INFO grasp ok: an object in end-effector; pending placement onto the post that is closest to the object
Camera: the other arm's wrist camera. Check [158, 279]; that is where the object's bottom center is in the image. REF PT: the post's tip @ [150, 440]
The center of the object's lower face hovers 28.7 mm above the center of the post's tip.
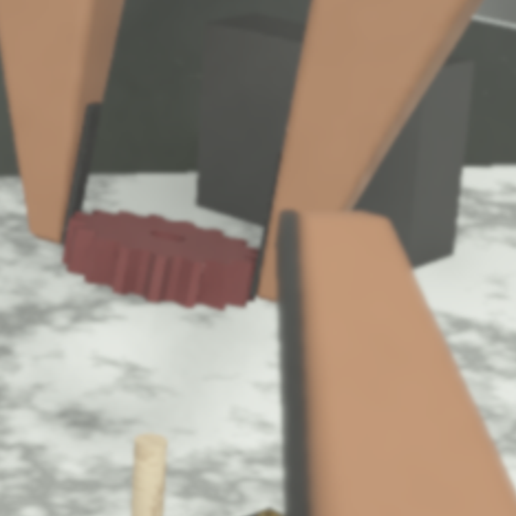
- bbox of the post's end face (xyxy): [134, 433, 167, 447]

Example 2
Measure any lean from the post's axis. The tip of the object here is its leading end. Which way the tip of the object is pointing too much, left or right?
It points too much to the left.

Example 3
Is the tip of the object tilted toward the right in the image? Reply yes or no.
no

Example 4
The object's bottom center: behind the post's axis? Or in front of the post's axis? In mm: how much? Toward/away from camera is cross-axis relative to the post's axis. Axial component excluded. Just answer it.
1.3 mm behind

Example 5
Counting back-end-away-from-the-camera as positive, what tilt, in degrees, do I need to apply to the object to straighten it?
-6 degrees

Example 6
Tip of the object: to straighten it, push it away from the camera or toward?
Away
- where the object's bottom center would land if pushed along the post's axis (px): [151, 437]
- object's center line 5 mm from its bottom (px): [164, 251]
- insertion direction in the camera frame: [-0.04, 0.94, 0.34]
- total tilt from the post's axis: 10 degrees
